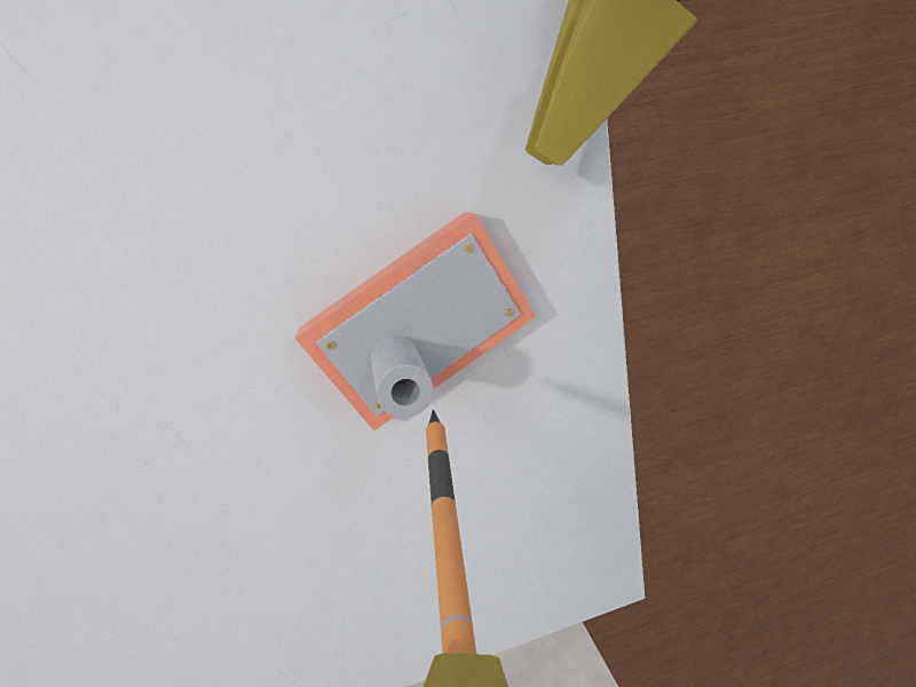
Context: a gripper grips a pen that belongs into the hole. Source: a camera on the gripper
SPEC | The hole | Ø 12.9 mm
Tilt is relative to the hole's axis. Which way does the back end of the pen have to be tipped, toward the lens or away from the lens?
Toward the lens
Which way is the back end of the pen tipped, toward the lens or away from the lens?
Away from the lens
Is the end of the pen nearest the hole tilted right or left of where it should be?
right
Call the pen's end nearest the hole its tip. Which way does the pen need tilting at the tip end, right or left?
Left
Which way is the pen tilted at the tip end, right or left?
Right
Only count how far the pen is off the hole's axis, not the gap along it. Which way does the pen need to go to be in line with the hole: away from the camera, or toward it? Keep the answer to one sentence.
It needs to go toward the camera.
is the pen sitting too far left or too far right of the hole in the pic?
too far right
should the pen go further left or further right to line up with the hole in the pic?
further left
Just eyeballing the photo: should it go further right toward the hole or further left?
It should go further left.
